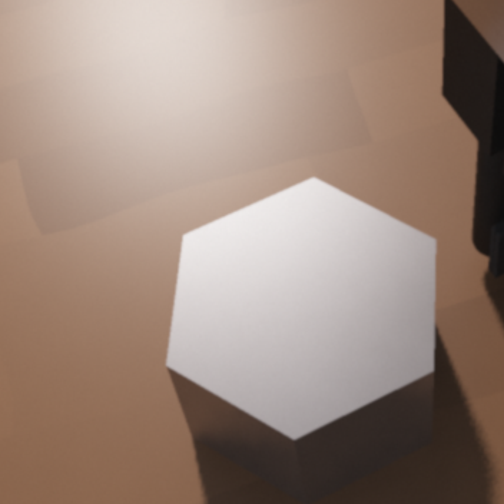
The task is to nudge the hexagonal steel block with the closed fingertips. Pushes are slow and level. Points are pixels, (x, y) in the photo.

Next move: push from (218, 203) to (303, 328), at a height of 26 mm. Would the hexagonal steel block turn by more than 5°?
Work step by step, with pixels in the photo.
In the photo, it goes mostly down.
The center of mass is at (310, 340). Projected to the push's height, it's at (309, 334).
The push's line passes through the center of mass.
Pushing down, through the center of mass, slides it with almost no turn.
Answer: No
